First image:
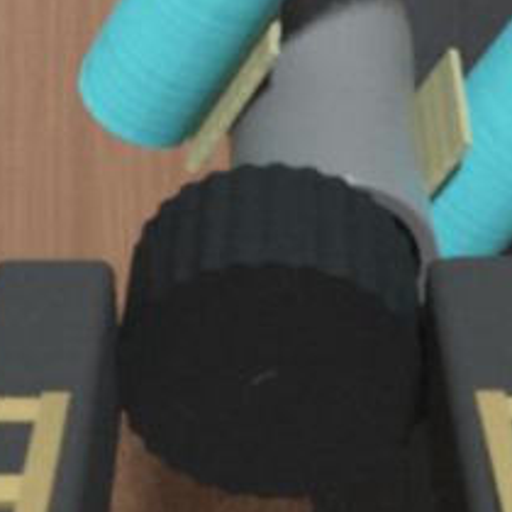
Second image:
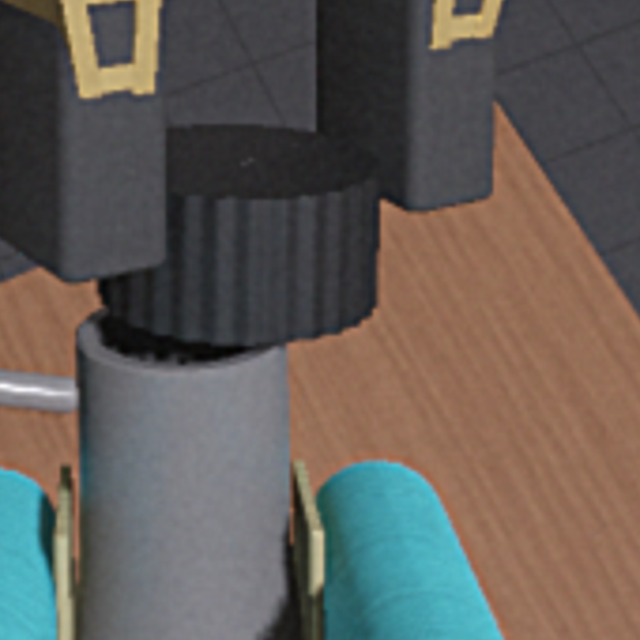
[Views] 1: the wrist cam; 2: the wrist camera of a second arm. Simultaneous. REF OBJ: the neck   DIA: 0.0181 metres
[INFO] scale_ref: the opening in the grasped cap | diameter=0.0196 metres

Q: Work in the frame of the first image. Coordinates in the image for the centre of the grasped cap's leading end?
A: [272, 279]
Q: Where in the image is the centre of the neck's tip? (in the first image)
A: [334, 266]
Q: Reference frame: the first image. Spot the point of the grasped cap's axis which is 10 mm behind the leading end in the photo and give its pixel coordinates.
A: [270, 368]
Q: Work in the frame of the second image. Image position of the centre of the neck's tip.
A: [181, 329]
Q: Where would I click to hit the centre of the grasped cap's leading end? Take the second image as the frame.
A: [236, 294]
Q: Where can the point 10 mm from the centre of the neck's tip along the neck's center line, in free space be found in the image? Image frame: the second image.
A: [178, 214]
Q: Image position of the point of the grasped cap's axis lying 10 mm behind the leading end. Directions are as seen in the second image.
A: [238, 179]
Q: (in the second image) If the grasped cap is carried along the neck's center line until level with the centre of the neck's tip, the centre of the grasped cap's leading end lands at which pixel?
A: [236, 318]
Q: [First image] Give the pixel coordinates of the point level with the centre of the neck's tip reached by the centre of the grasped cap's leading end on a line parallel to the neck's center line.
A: [272, 262]
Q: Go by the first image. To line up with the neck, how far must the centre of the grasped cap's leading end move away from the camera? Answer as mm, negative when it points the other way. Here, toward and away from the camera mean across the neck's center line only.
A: 0.8
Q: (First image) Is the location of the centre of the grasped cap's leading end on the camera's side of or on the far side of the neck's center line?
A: Camera's side
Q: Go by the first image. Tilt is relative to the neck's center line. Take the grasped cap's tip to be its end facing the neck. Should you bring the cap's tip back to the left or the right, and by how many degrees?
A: The left, 3°
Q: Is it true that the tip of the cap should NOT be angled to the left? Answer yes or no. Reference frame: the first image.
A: no
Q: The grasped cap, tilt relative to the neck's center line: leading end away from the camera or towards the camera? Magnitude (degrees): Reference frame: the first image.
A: 0 deg
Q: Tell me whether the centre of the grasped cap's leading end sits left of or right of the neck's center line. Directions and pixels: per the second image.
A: Right
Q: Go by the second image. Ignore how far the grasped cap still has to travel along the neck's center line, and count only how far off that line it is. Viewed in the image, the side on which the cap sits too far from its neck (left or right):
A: Right
